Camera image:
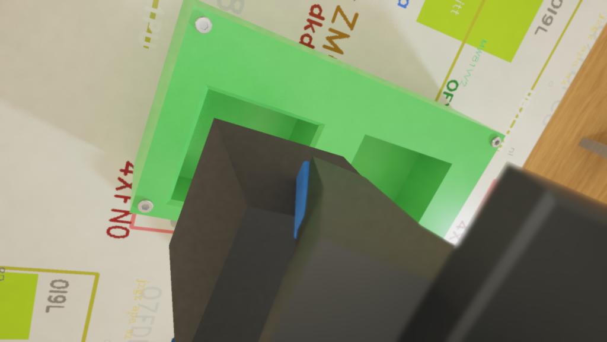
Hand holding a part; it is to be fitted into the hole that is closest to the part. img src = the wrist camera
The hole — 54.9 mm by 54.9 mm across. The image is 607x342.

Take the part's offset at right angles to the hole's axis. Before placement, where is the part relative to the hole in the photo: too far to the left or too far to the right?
It's too far to the left.
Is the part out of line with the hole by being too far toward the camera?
Yes
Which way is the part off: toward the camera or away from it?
Toward the camera, 5.6 mm.
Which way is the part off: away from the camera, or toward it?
toward
